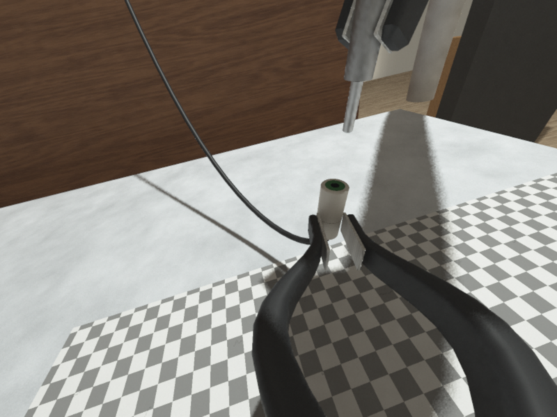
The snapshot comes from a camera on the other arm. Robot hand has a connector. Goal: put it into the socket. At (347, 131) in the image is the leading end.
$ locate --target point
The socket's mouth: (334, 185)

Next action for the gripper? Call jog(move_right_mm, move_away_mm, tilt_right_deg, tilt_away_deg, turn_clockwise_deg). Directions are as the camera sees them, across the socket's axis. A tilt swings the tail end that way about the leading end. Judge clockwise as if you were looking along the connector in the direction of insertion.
jog(-0.8, -1.1, 0, 4, 0)
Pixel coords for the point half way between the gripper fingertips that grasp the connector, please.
(367, 45)
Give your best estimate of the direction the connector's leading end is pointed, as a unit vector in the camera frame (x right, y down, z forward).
[0.05, 0.72, 0.69]
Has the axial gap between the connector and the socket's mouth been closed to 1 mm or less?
No
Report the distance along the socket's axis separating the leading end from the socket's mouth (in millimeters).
25.0 mm
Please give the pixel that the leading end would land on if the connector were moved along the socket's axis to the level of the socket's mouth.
(336, 184)
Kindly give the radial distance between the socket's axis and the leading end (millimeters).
1.4 mm
